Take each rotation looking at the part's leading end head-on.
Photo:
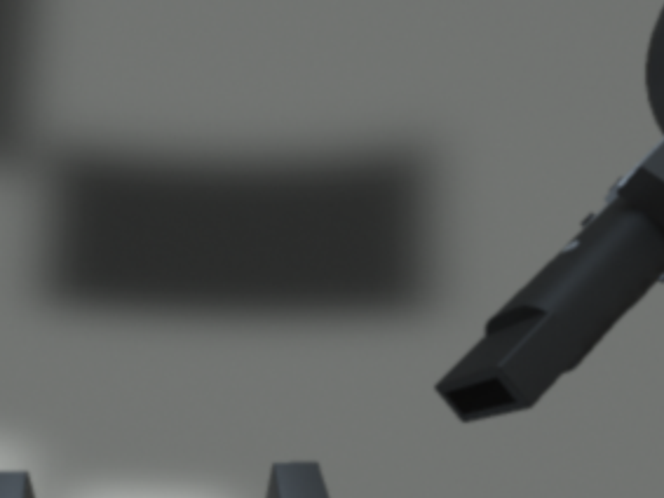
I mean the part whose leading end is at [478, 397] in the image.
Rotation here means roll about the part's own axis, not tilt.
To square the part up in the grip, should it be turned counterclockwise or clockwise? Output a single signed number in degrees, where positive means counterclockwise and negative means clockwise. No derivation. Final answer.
18.6
